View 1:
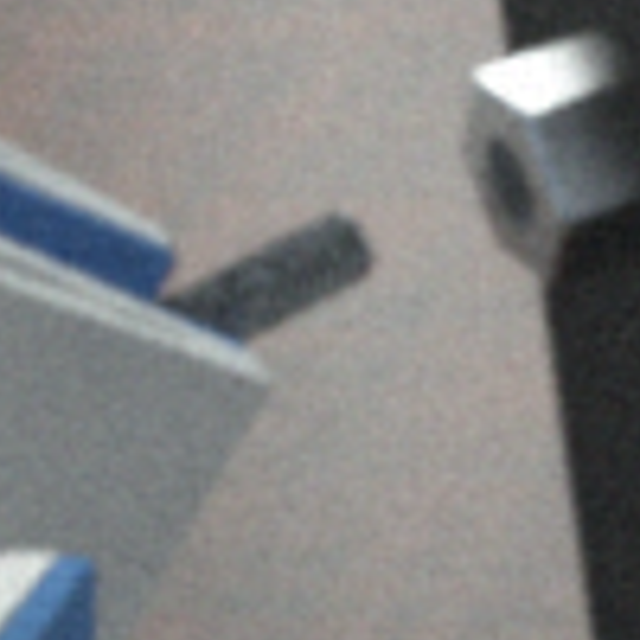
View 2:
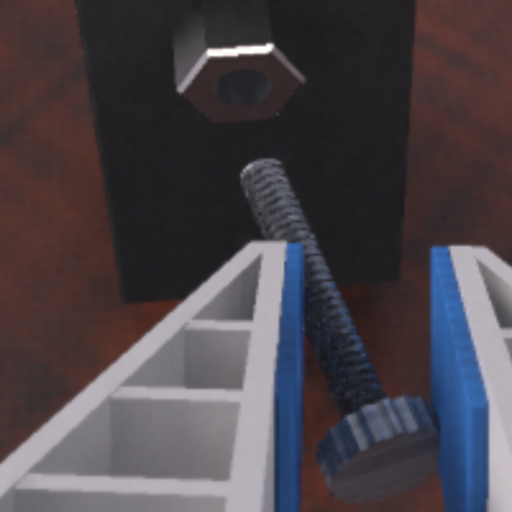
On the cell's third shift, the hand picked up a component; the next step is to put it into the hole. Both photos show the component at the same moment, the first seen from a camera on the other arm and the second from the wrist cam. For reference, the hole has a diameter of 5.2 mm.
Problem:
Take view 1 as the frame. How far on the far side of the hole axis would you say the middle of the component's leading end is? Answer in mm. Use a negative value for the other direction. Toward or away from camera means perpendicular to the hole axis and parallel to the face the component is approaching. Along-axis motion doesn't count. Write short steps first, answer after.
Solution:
View 1: leading end at (350, 243), hole at (509, 183)
View 2: leading end at (260, 172), hole at (241, 88)
Let g be the gap along the axis, d the offset away from view 1's camera, and s the offset downward in view 1
s ≈ 0.0 mm
In view 1 it looks 8.6 mm out along the axis: 0.92 g + 0.38 d = 8.6
In view 2 it looks 0.8 mm across the axis (right is positive): -0.89 d + 0.45 s = 0.8
Solving: g = 9.7 mm, d = -0.9 mm
Answer: -0.9
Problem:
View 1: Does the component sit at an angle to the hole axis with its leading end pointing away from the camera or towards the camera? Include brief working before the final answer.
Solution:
If it were straight, the component would be seen about 70° from end-on
It's seen about 58° from end-on
Its tail end leans 70 - 58 = 12° towards the camera, so its leading end points away from the camera
Answer: Away
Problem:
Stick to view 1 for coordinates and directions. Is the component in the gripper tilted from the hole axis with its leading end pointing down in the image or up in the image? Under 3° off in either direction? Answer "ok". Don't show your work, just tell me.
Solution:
Up
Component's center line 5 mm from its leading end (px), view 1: (274, 283)
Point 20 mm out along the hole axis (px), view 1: (159, 313)
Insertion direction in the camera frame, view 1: [0.87, -0.27, 0.42]
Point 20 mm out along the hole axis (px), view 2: (264, 280)
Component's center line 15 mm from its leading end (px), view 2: (325, 318)
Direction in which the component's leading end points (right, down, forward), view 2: [-0.30, -0.64, 0.71]
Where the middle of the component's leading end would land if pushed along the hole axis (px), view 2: (250, 84)
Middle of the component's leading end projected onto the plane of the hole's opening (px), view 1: (515, 181)
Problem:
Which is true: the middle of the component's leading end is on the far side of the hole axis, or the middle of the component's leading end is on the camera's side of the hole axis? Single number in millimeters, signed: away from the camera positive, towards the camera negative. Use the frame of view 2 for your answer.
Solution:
-0.4
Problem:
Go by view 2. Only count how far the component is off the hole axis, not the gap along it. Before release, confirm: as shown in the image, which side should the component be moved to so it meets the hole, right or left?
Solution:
Left
